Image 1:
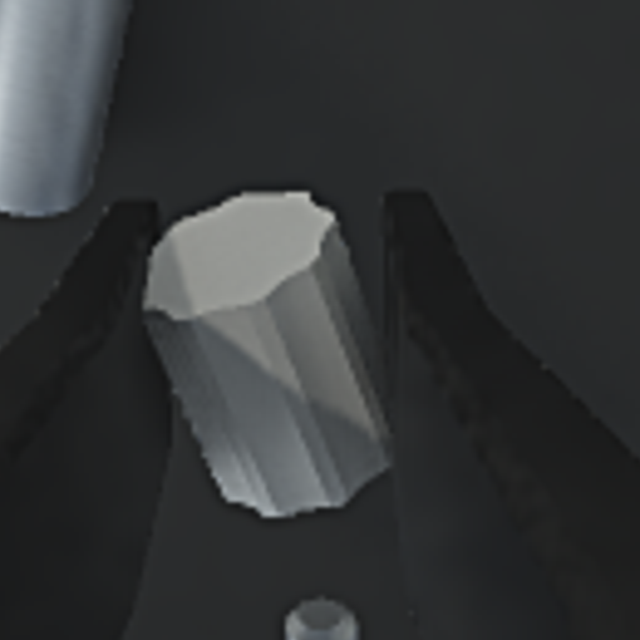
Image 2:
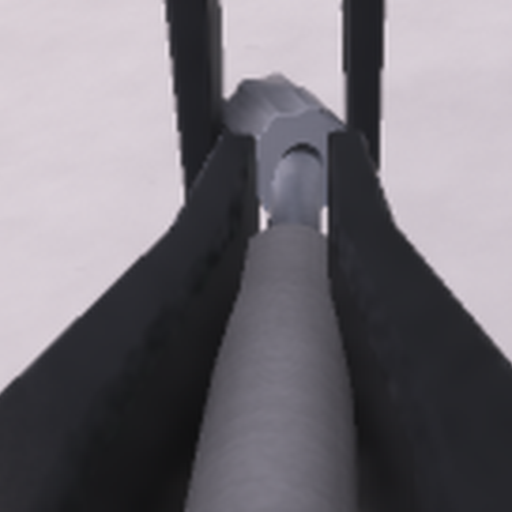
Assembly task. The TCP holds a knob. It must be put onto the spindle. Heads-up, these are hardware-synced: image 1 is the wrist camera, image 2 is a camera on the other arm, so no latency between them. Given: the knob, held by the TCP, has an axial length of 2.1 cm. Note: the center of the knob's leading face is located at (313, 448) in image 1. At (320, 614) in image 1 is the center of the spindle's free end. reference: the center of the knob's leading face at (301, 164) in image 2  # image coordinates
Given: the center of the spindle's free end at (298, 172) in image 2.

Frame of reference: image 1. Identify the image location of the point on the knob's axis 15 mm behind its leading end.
(256, 312)

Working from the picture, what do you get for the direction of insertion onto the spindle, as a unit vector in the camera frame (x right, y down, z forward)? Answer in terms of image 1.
[0.03, 0.89, 0.46]

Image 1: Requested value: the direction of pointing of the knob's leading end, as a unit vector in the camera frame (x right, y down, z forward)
[0.32, 0.82, 0.47]

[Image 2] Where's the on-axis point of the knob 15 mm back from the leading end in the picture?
(276, 136)

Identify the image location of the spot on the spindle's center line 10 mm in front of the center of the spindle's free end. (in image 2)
(300, 151)

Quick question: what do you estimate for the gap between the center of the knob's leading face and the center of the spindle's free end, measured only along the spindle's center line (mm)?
16

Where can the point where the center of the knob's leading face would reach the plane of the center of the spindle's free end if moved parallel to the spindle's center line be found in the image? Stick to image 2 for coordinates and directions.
(299, 198)

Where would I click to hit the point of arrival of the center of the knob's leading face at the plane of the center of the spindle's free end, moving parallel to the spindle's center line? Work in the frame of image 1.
(319, 586)

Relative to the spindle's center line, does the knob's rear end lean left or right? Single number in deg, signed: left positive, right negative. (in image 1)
+17

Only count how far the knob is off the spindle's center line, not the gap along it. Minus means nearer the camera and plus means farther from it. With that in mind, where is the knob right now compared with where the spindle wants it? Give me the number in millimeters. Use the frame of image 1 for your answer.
+4 mm

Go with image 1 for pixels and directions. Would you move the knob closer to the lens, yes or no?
Yes

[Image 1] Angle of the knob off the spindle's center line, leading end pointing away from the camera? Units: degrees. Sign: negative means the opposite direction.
+2

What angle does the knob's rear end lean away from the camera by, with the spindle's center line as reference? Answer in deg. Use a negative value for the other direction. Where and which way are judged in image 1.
-2
